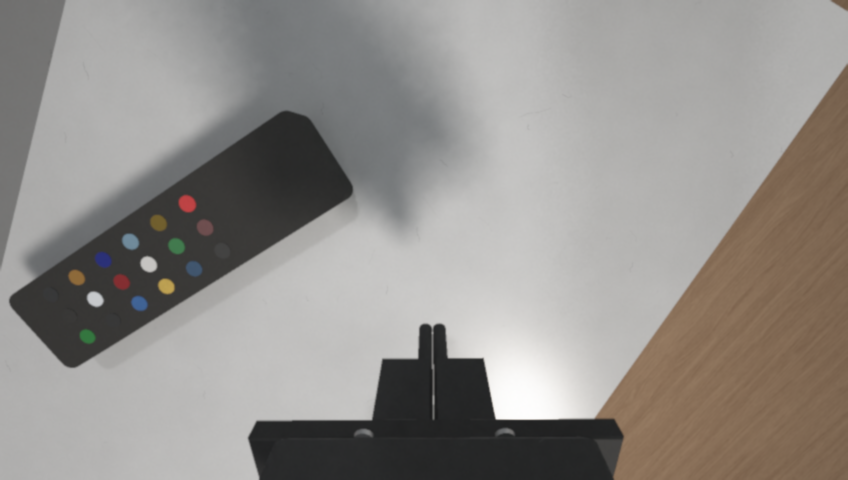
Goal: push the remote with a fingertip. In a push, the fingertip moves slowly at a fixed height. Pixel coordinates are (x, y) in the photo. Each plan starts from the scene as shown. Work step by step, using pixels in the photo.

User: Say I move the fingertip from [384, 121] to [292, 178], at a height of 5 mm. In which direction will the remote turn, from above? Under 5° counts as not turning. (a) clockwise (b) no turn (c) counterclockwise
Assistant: Center of mass: [182, 245]
The line of the push goes through the center of mass.
That leaves almost no lever to turn it.
Answer: b

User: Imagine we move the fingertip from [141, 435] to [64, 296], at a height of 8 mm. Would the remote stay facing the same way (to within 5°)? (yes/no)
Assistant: Center of mass: [182, 245]
Looking along the push, its line passes 66 mm left of the center of mass.
Pushing on the left turns it clockwise.
Answer: no

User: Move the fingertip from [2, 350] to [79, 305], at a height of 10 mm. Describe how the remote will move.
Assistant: Center of mass: [182, 245]
The line of the push goes through the center of mass.
That leaves almost no lever to turn it.
Answer: It slides along with almost no turn.
